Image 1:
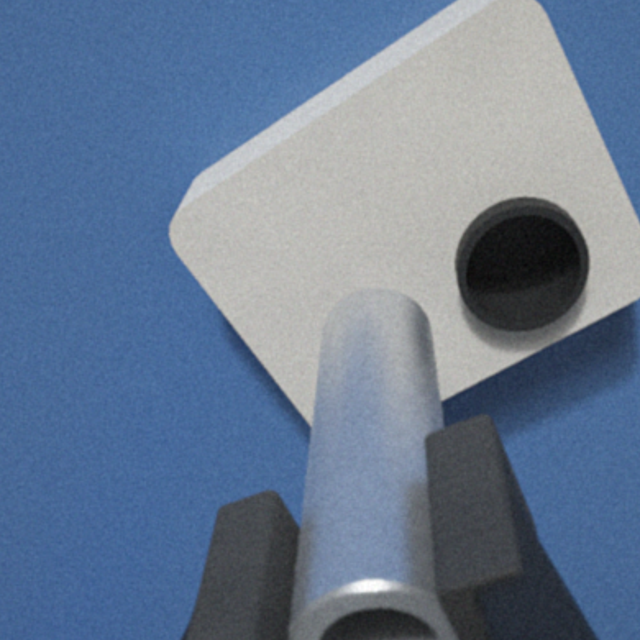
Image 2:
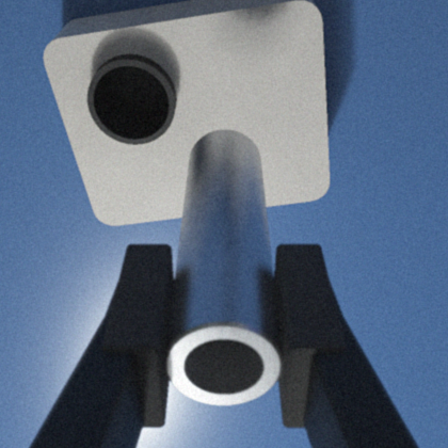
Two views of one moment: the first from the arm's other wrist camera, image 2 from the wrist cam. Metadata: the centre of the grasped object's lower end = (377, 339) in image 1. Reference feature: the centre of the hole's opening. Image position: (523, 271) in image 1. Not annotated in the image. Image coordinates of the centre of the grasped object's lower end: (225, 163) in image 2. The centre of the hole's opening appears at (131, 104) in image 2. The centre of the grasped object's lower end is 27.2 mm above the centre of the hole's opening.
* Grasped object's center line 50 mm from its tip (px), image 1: (378, 474)
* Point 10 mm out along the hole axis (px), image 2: (127, 114)
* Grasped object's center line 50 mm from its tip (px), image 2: (224, 251)
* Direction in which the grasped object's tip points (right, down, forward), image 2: [0.00, -0.59, 0.81]
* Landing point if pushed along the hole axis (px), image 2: (225, 129)
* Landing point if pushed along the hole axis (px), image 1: (376, 288)
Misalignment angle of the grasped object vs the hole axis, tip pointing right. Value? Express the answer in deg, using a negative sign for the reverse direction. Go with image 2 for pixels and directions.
0
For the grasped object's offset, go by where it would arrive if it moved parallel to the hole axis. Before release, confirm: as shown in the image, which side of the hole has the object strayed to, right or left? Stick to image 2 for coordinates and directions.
Right
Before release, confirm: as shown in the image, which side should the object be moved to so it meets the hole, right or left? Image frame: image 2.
Left
